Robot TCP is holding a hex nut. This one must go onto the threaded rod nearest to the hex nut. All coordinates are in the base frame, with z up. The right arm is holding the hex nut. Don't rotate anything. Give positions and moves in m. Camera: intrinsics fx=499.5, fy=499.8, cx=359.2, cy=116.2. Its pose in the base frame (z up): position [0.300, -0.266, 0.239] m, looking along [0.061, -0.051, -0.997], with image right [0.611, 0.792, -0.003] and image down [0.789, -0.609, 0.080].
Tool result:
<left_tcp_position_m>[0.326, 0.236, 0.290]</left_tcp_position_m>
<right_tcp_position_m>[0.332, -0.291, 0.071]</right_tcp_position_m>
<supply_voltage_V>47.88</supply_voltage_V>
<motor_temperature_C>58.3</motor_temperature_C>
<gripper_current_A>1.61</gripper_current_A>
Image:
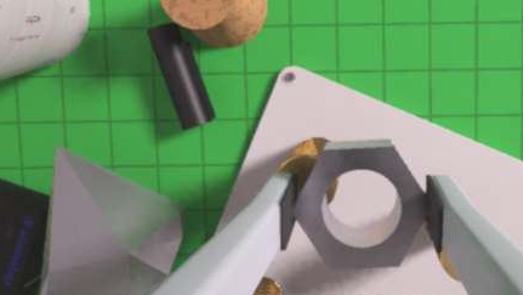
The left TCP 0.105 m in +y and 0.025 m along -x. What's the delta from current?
[-0.025, 0.105, 0.000]
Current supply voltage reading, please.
47.88 V
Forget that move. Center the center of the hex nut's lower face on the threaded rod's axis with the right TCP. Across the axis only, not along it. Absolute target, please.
[0.318, -0.307, 0.071]
